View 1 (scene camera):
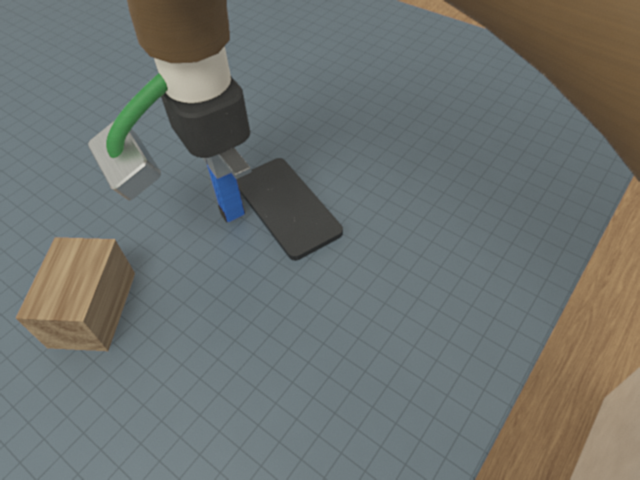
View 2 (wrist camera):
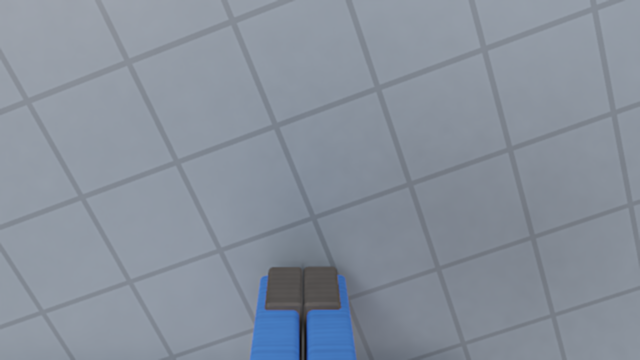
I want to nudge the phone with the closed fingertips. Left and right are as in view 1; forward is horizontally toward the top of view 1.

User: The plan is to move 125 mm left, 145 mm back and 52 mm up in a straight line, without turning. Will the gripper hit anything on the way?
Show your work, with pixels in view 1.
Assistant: Path of the gripper's tip: [232, 213] to [57, 307]
Height above the table: 4 mm to 56 mm
After 129 mm, a finger hits the block at [115, 269].
Answer: Yes.
